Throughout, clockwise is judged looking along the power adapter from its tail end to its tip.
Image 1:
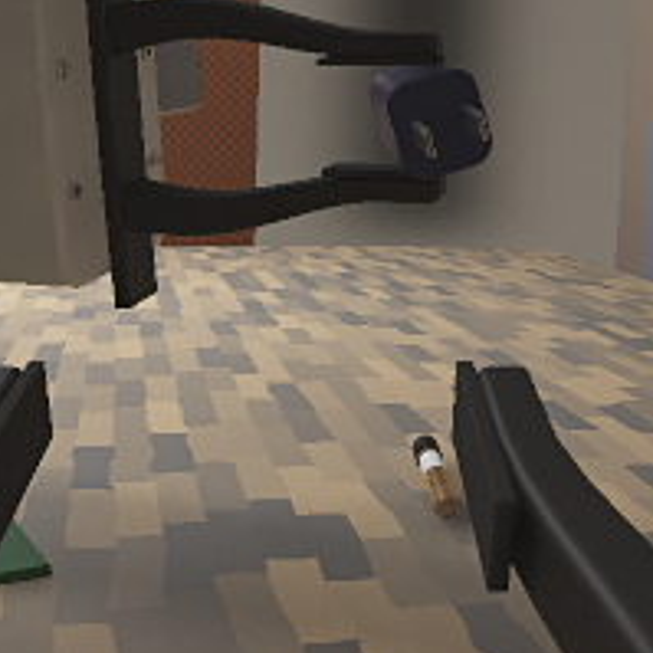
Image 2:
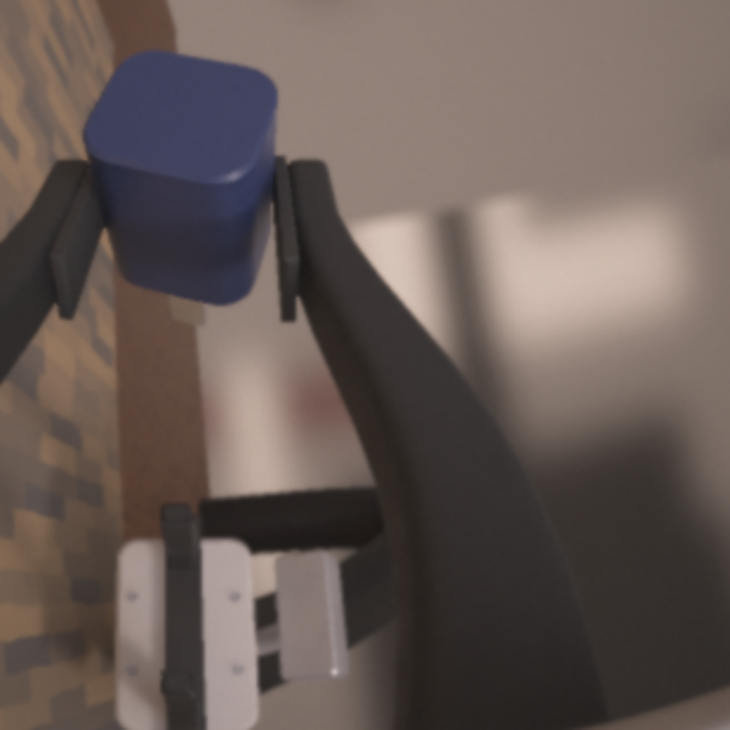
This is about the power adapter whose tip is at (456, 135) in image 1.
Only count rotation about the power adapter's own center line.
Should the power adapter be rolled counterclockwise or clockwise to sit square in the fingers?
counterclockwise

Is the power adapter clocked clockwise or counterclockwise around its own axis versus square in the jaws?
clockwise
